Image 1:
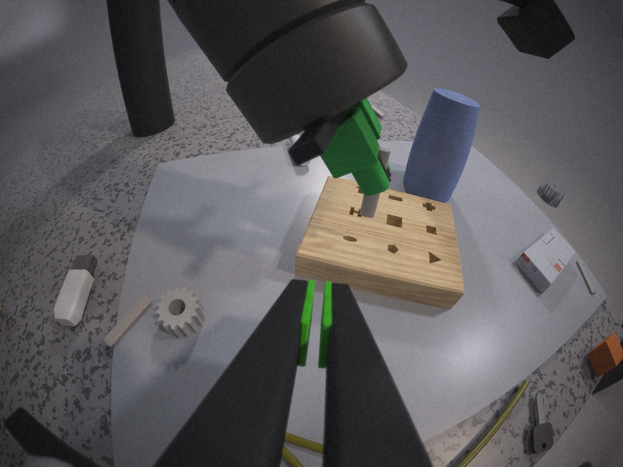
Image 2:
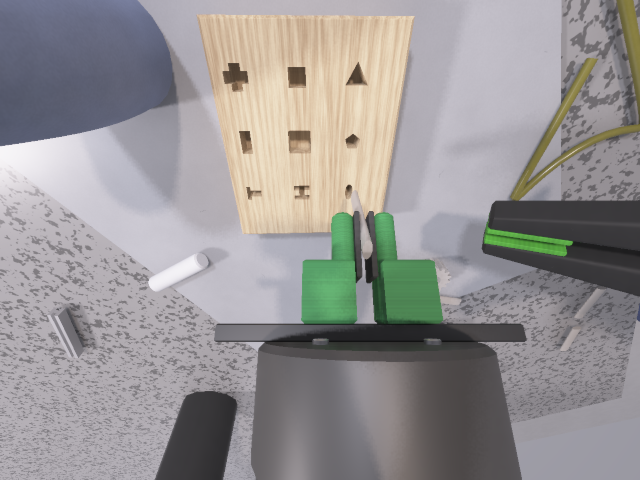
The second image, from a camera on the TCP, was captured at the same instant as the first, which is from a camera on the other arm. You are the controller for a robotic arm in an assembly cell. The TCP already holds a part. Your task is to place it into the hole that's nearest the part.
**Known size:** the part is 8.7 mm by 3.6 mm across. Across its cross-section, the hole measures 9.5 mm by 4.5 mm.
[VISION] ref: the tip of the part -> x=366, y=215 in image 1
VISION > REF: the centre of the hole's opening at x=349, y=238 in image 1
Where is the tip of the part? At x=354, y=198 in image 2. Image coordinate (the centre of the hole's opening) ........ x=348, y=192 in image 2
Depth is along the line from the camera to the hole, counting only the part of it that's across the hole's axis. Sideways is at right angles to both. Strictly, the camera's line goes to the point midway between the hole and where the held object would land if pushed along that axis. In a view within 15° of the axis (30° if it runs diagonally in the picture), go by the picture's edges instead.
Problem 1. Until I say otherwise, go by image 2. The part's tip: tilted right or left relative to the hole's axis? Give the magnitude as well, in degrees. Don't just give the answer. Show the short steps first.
Tip at x=354, y=198
30 mm back along its center line: x=362, y=231
If it were straight, that would be at x=365, y=231
The difference has a component of 2.9 px left
At about 2.52 px/mm, that's 2.9 / 2.52 = 1.2 mm
Its tail end leans asin(1.2 / 30) = 2° that way, so its tip points right
Answer: right, 2°

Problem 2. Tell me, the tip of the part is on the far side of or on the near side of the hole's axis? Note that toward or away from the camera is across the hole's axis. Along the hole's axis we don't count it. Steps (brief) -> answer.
Image 2: tip at x=354, y=198, hole at x=348, y=192
Image 1: tip at x=366, y=215, hole at x=349, y=238
Let g be the gap along the axis, d the offset away from image 2's camera, and s the offset to the right in image 2
s ≈ 1.9 mm
In image 2 it looks 3.7 mm out along the axis: 0.44 g + 0.9 d - 0.01 s = 3.7
In image 1 it looks 15.3 mm out along the axis: 0.7 g - 0.25 d - 0.67 s = 15.3
Solving: g = 21.4 mm, d = -6.3 mm
Answer: near side

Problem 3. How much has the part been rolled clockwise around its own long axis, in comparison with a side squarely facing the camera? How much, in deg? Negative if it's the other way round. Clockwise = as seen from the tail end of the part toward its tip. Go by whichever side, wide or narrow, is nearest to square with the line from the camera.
17
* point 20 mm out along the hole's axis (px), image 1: x=355, y=215
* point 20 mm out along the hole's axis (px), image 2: x=353, y=208
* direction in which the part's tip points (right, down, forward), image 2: [0.00, -0.58, 0.81]
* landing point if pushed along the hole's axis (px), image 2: x=348, y=181
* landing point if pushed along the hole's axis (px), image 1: x=360, y=240

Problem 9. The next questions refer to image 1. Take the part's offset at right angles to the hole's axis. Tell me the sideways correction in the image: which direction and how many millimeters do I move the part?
Left, 6.6 mm

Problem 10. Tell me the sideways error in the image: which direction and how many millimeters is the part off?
Right, 6.6 mm
